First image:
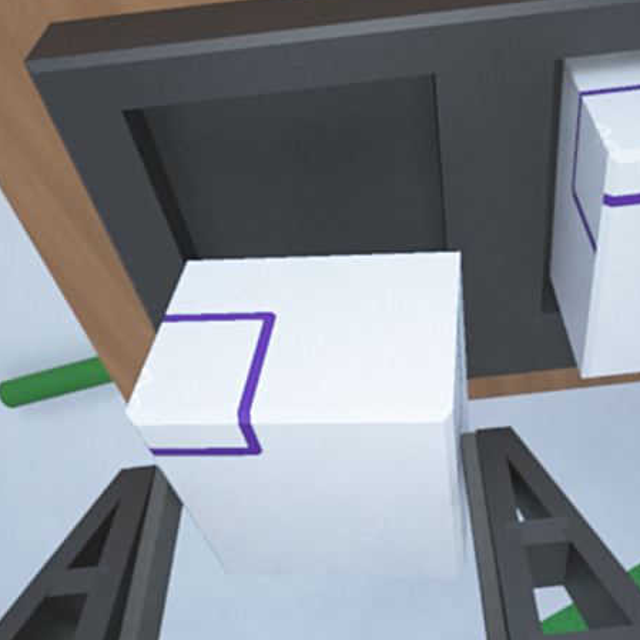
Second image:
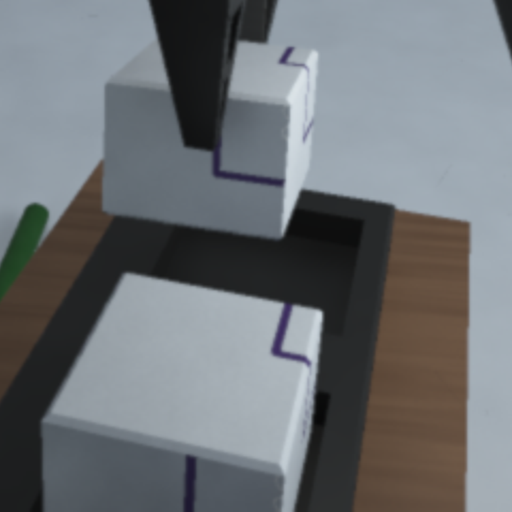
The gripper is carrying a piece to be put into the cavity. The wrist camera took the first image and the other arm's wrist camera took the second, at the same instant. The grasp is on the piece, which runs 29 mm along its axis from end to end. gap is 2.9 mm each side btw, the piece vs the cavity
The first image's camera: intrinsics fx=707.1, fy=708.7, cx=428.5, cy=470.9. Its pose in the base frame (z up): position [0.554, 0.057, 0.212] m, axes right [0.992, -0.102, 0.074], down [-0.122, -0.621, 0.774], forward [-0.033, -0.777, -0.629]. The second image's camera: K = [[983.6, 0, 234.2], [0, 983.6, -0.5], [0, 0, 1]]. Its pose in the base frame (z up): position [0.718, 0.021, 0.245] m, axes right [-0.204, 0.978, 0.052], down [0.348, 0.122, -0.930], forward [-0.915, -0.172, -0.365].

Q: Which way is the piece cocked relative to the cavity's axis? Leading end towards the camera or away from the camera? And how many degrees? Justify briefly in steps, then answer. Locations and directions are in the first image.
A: If it were straight, the piece would be seen about 41° from end-on
It's seen about 45° from end-on
Its tail end leans 45 - 41 = 4° away from the camera, so its leading end points towards the camera
Final answer: towards, 4°
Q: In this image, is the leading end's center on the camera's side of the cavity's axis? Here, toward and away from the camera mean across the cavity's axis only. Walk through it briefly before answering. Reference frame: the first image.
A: The first image: leading end at (346, 353), cavity at (310, 232)
The second image: leading end at (212, 191), cavity at (259, 255)
Let g be the gap along the axis, d the offset away from the first image's camera, and s the offset to the right in the first image
s ≈ 5.9 mm
In the first image it looks 16.9 mm out along the axis: 0.54 g + 0.84 d - 0.04 s = 16.9
In the second image it looks 12.5 mm out along the axis: 0.81 g + 0.21 d - 0.55 s = 12.5
Solving: g = 17.0 mm, d = 9.5 mm
Final answer: no
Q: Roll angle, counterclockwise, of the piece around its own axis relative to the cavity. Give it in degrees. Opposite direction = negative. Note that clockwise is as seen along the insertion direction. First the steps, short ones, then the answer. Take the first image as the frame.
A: Across its leading end, its midline runs from (236, 355) to (458, 351)
Matched to the cavity, that would run from (236, 355) to (458, 351)
So it's rolled about 0°
Final answer: 0
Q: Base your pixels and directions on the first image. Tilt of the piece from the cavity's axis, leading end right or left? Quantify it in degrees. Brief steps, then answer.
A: Leading end at (346, 353)
20 mm back along its center line: (327, 456)
If it were straight, that would be at (346, 452)
The difference has a component of 18.2 px left
At about 7.41 px/mm, that's 18.2 / 7.41 = 2.5 mm
Its tail end leans asin(2.5 / 20) = 7° that way, so its leading end points right
Final answer: right, 7°
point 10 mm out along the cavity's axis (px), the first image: (308, 270)
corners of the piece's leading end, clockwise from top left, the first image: (199, 262), (452, 254), (463, 426), (266, 428)
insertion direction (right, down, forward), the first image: [-0.07, -0.77, 0.63]
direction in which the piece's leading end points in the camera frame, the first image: [0.05, -0.80, 0.60]
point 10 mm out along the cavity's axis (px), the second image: (262, 217)
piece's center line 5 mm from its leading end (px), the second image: (213, 169)
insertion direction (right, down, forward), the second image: [-0.05, 0.93, 0.36]
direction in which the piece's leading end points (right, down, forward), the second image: [-0.05, 0.97, 0.24]
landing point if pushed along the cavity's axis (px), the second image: (208, 256)
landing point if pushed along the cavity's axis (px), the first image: (346, 286)
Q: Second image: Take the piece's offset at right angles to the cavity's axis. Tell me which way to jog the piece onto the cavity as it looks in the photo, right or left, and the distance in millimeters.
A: Right, 11.2 millimeters
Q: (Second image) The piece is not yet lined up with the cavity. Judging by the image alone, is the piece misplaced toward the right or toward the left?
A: Toward the left
